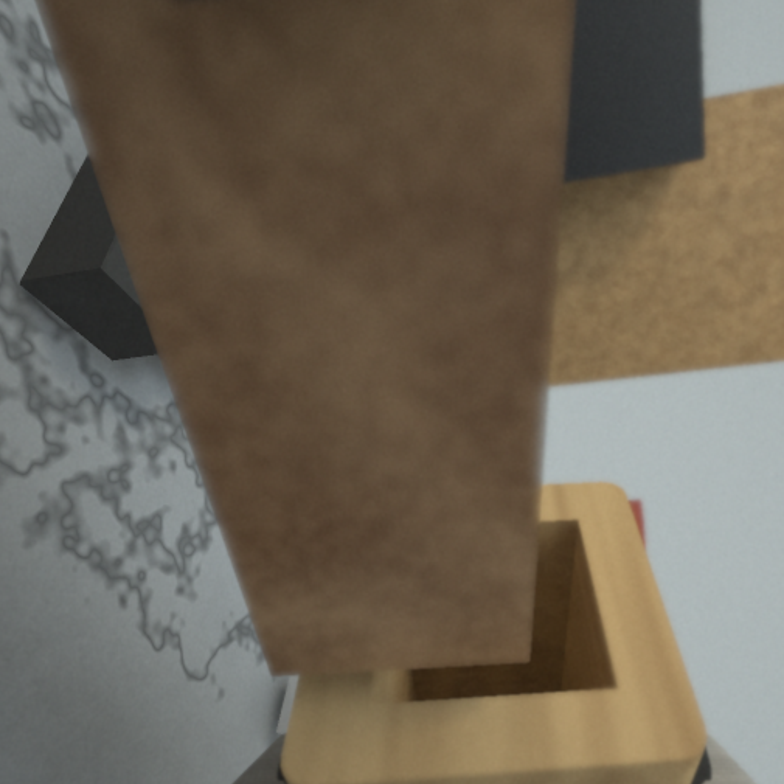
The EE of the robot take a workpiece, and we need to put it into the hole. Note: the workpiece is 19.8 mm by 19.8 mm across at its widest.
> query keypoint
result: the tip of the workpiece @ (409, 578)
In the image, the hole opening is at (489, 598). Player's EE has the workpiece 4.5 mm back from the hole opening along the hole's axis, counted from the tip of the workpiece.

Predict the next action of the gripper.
Move the workpiece 7 mm to the right and 1 mm further from the camera. Then push it straight in.
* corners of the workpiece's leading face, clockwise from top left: (321, 514), (502, 508), (519, 660), (283, 673)
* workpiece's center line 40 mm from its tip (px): (352, 53)
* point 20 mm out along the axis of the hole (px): (485, 430)
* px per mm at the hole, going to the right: 10.3
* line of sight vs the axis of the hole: 40 deg
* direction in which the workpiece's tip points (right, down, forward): [-0.02, 0.80, 0.60]
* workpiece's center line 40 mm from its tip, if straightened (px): (335, 54)
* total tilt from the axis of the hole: 2 deg
